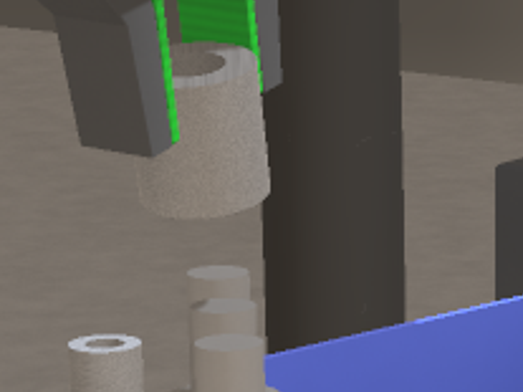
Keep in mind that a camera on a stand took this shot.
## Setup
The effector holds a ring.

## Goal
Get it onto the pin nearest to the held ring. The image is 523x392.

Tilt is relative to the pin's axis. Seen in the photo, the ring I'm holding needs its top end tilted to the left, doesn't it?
No
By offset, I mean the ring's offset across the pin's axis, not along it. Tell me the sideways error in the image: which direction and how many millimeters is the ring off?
Left, 2 mm
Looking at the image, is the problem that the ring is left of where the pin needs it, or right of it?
It's left of it.
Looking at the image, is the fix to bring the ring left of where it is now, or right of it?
The fix is to bring it right.
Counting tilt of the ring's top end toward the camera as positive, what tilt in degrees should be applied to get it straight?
-11°
